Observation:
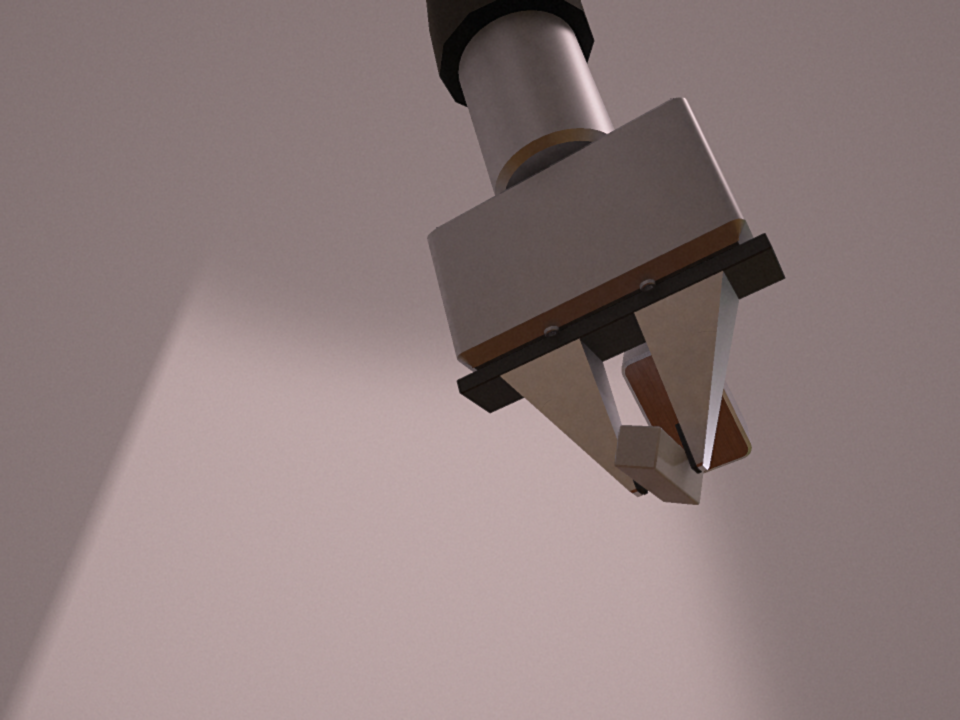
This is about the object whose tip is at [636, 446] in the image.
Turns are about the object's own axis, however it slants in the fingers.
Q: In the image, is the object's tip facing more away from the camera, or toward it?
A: toward
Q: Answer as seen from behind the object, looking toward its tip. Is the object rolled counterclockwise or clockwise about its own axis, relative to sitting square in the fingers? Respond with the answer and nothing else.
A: counterclockwise
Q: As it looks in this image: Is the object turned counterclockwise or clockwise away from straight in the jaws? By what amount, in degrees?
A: clockwise, 27°
